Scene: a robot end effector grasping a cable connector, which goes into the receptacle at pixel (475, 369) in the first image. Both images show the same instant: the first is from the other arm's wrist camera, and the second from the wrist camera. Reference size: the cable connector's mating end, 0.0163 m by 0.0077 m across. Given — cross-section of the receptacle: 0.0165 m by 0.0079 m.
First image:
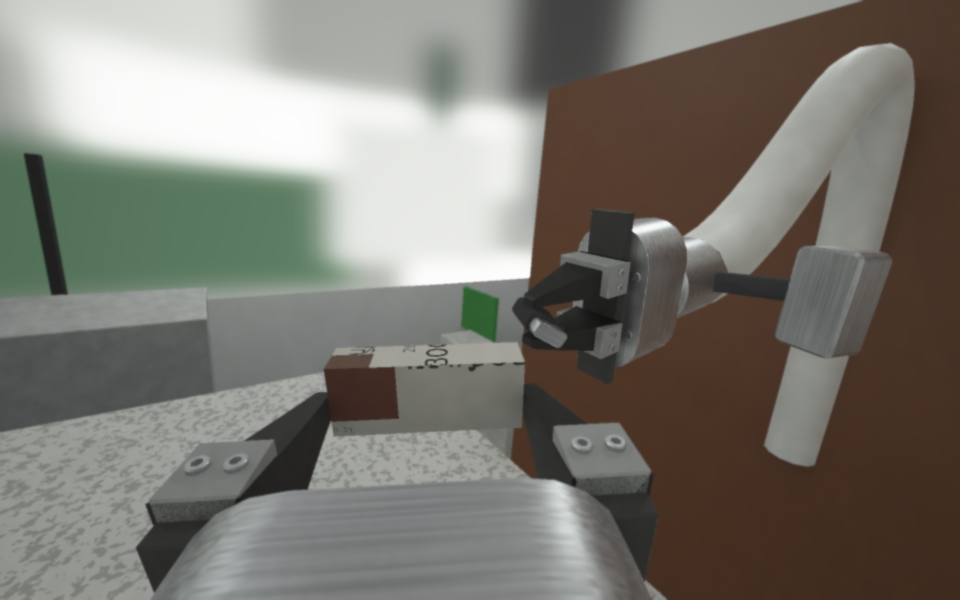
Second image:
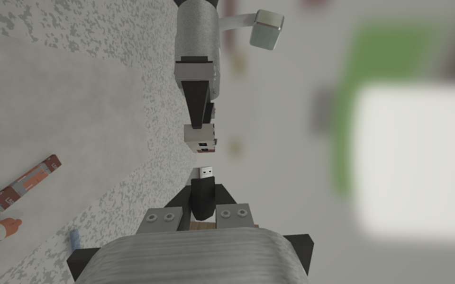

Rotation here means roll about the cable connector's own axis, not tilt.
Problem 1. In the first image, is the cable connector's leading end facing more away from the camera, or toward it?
toward

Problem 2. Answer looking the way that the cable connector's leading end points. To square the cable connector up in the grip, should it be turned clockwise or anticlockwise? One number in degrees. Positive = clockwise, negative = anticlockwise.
+31.8
